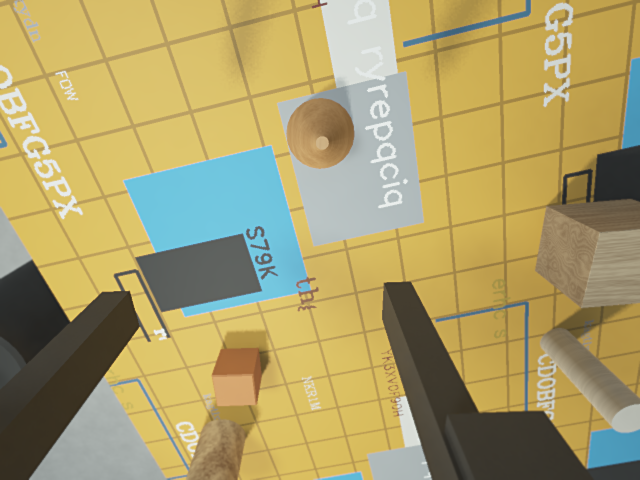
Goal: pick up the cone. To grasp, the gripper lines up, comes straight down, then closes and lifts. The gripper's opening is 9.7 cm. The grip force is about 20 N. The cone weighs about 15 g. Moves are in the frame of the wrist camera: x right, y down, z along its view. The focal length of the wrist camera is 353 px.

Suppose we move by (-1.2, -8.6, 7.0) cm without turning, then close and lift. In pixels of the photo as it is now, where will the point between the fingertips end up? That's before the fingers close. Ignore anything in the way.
(259, 137)

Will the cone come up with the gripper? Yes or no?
Yes

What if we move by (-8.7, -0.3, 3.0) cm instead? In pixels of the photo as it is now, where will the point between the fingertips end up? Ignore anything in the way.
(89, 286)

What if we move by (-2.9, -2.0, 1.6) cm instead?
(200, 251)

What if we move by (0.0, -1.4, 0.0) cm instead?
(259, 267)

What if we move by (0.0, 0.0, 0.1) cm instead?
(260, 303)
